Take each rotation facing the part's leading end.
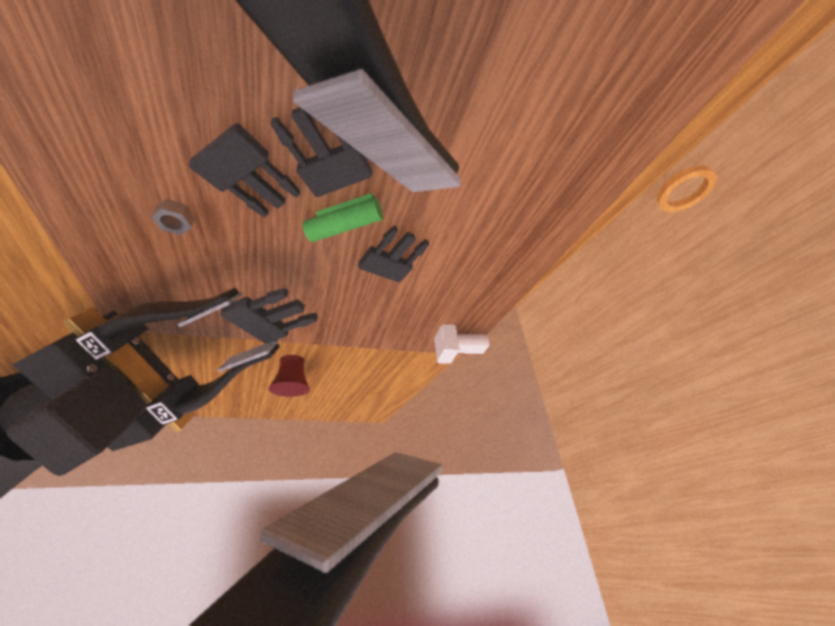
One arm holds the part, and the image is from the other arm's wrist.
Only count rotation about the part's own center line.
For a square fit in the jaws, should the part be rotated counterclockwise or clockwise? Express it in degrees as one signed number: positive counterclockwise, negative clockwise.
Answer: -26
